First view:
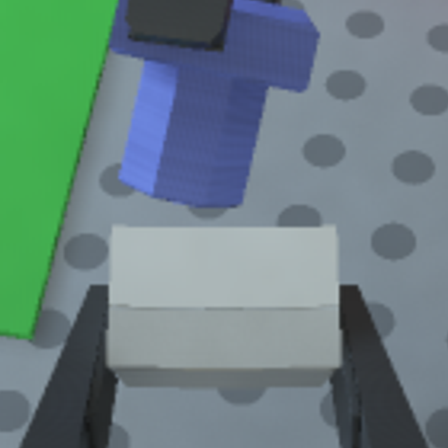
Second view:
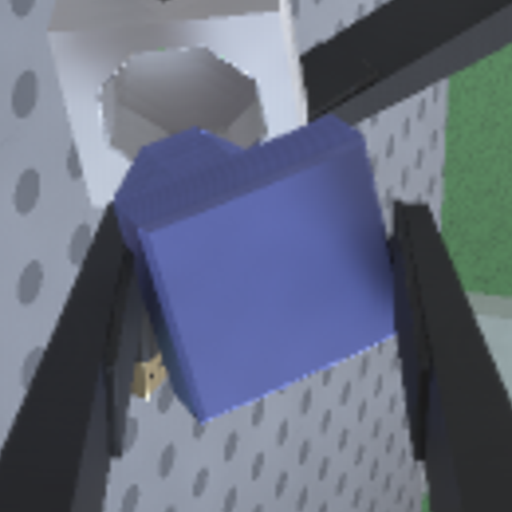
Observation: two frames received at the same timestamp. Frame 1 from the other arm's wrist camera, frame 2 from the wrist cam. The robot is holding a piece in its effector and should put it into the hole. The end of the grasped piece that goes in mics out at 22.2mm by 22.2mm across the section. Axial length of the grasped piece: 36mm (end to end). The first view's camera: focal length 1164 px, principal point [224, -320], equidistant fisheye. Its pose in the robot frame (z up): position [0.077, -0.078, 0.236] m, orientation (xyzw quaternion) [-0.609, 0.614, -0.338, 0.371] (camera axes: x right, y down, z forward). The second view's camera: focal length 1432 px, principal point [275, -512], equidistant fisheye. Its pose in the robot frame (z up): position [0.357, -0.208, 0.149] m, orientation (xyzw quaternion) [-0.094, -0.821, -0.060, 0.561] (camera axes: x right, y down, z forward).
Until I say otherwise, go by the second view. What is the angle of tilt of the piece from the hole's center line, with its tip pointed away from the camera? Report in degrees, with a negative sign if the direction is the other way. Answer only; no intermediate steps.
20
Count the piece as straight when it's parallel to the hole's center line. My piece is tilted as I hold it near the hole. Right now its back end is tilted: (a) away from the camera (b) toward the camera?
b
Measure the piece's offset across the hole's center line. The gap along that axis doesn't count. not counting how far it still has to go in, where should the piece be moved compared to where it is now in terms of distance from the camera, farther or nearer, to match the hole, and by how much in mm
nearer, 7.6 mm
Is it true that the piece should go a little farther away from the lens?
No
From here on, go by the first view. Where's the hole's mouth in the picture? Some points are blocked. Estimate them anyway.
[224, 249]
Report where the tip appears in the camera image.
[180, 189]
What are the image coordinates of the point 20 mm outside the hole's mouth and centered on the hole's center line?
[224, 144]
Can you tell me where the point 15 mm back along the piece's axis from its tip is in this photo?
[198, 111]
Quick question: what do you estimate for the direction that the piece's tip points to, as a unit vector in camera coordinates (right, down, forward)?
[-0.21, 0.96, -0.19]
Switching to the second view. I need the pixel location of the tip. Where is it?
[184, 195]
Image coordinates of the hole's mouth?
[181, 115]
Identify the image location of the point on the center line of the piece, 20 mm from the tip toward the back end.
[236, 243]
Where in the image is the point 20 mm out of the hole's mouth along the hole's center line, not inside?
[173, 193]
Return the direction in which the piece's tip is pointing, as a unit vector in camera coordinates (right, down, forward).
[-0.43, 0.09, 0.90]
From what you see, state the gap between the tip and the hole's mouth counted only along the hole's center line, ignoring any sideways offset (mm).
11.4
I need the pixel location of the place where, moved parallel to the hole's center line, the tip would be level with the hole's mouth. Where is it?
[188, 152]
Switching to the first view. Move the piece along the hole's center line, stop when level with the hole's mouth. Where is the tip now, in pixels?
[180, 249]
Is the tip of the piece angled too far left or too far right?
Too far left
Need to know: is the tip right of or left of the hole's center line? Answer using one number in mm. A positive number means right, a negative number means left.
-7.7
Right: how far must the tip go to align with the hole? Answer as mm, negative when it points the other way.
7.7
